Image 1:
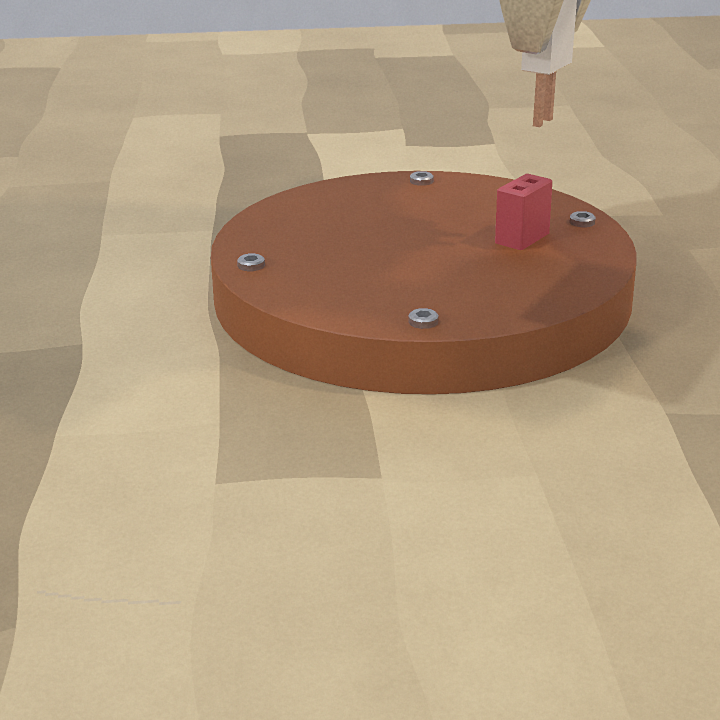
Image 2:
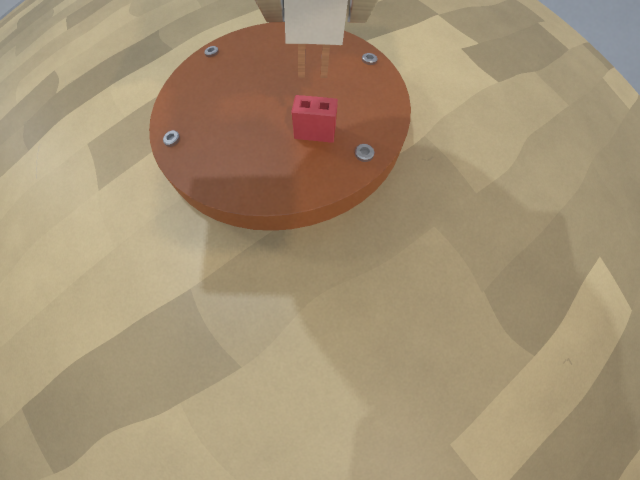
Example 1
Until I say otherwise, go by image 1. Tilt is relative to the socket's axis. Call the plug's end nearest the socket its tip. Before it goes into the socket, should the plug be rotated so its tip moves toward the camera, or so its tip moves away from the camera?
It should be rotated so its tip moves away from the camera.

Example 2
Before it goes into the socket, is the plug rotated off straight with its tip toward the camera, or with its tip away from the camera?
It's rotated with its tip toward the camera.

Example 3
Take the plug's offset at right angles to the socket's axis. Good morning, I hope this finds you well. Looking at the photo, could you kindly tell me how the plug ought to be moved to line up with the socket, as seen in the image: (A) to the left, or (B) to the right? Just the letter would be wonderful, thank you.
A

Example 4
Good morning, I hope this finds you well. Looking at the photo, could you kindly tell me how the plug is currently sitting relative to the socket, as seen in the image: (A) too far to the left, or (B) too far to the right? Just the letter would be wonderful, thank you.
B

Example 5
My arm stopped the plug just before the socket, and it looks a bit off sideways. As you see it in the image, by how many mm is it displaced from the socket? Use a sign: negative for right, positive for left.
-2.9 mm

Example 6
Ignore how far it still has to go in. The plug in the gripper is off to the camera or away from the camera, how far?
To the camera, 1.7 mm.

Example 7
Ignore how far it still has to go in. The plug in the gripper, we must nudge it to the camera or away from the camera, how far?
Away from the camera, 1.7 mm.

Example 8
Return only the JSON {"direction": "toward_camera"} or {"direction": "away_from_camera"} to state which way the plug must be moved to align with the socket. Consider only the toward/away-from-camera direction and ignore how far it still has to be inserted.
{"direction": "away_from_camera"}
